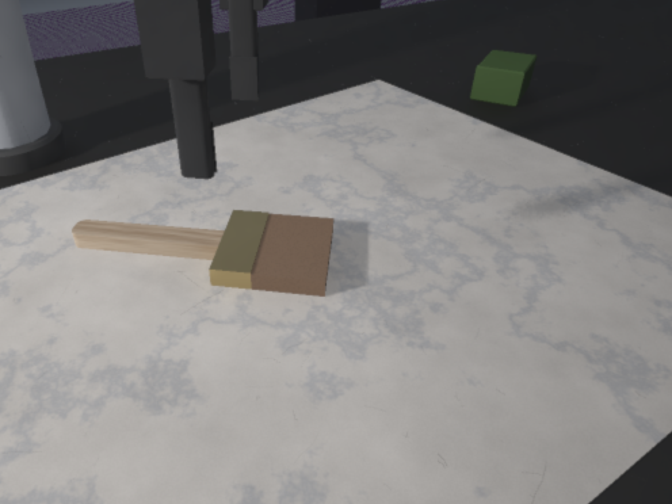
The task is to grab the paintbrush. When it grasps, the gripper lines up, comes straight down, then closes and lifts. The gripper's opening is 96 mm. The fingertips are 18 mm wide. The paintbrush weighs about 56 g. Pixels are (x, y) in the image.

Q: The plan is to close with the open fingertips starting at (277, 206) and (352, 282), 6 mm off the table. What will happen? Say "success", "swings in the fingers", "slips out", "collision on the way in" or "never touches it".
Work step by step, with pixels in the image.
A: Way in: clear.
The fingers overlap it by 6 mm from their tips.
They meet a corner or a slope.
That's too steep for friction to hold.
Answer: slips out
